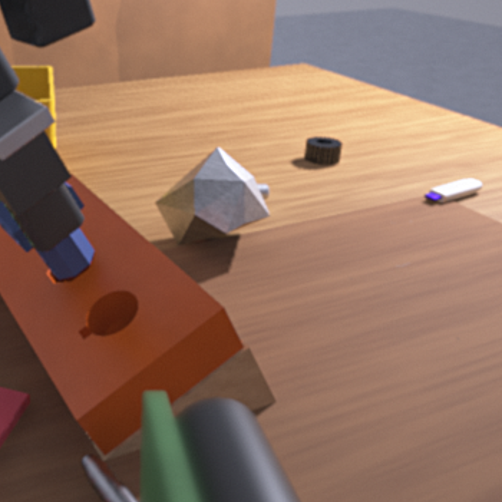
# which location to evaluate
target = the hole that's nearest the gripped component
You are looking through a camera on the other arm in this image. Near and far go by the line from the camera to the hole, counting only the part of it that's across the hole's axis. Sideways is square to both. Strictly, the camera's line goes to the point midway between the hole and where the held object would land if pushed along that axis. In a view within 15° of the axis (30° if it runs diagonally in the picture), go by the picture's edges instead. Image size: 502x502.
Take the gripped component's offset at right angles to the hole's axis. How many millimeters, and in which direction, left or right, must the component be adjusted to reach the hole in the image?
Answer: 1.4 mm, left
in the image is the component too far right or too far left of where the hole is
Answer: too far right
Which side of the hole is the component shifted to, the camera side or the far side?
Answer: The camera side, 5.2 mm.
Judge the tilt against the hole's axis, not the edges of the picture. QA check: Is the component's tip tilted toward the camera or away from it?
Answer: The tip is tilted 4° toward the camera.
